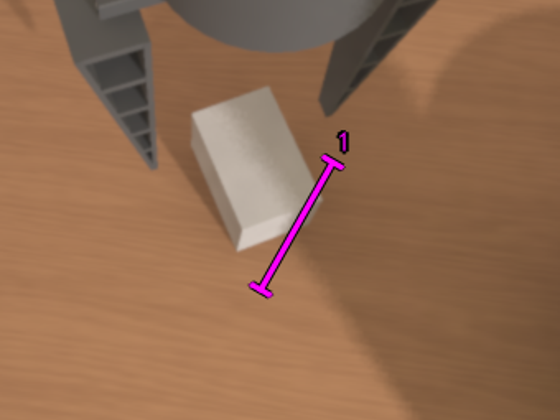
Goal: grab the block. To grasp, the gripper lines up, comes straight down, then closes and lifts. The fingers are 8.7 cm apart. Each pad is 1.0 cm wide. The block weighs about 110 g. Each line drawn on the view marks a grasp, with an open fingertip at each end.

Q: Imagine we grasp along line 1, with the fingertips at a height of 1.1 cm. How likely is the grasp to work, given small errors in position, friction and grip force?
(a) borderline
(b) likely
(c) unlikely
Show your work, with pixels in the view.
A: Open fingertips: (260, 289) and (332, 162)
Way in: clear.
The fingers overlap it by 2.7 cm from their tips.
They meet a corner or a slope.
That's too steep for friction to hold.
Answer: c
